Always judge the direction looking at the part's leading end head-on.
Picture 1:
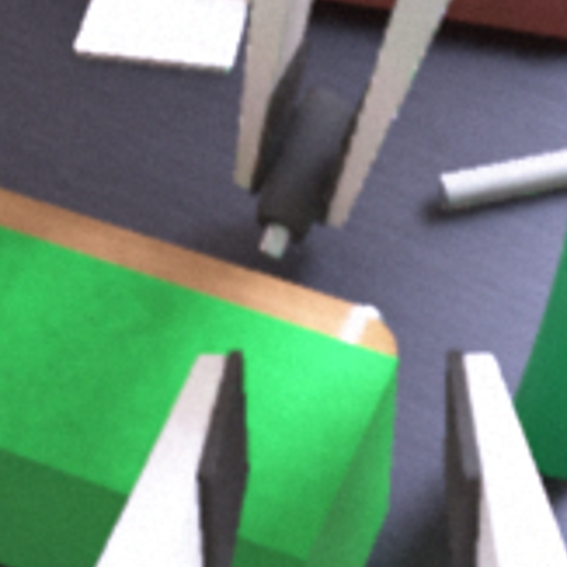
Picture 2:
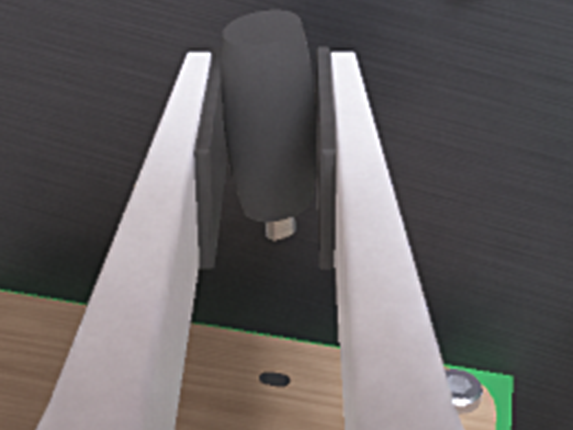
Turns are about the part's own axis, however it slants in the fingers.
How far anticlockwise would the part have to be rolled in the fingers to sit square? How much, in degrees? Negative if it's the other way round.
23

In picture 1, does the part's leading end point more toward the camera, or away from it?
Toward
